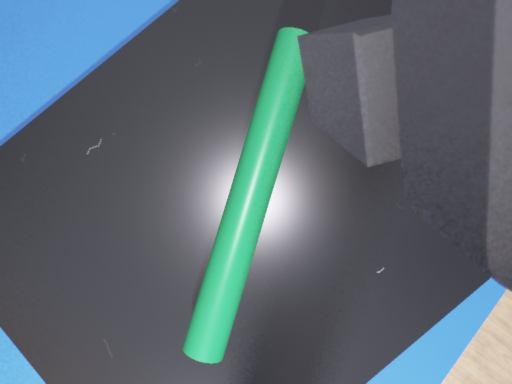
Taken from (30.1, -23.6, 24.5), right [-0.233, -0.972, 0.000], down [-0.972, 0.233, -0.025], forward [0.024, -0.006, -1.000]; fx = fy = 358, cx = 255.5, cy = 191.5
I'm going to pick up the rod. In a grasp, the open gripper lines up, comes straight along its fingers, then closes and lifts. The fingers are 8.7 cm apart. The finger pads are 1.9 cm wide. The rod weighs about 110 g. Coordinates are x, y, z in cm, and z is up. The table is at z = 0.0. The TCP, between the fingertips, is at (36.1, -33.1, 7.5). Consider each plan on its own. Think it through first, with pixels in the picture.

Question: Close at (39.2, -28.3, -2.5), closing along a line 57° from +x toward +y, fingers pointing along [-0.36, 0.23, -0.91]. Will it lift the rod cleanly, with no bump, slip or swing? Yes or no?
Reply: Open fingertips: (233, 52) and (341, 89)
Their height above the table: -2.5 cm
Way in: a finger hits the table at (223, 2).
Answer: No

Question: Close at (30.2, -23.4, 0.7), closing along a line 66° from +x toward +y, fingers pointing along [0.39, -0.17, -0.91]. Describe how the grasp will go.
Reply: Open fingertips: (187, 188) and (316, 212)
Their height above the table: 0.7 cm
Way in: clear.
The fingers overlap it by 2.6 cm from their tips.
Width at the pads: 2.7 cm
Once gripped, the pads press on it about 5° from head-on.
Weight: about 110 g
Center of mass: (250, 193)
The pads can hold that.
Answer: It's held firmly, and lifts cleanly.

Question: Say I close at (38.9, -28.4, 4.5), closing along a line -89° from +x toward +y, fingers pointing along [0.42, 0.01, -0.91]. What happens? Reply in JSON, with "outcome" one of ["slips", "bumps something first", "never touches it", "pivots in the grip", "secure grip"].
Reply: Open fingertips: (227, 50) and (375, 12)
Their height above the table: 4.5 cm
Way in: clear.
Between the pads: nothing. They close 1.6 cm short of it.
Answer: {"outcome": "never touches it"}
